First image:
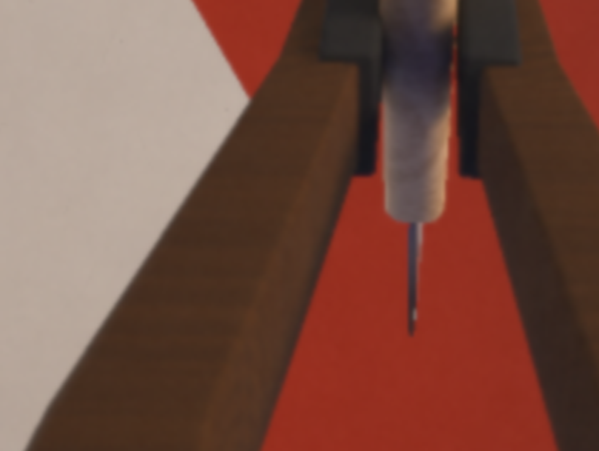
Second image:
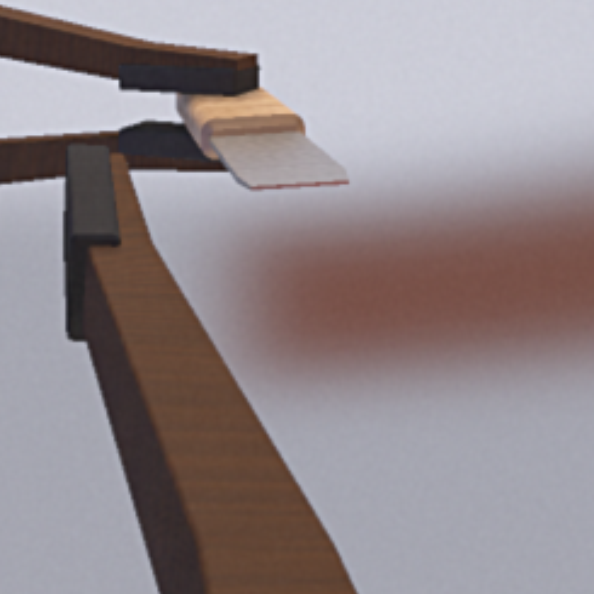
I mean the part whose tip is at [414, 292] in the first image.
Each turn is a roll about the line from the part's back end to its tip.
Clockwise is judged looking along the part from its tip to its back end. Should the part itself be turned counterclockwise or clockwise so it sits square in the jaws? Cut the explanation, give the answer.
clockwise

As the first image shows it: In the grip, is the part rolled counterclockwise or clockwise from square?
clockwise
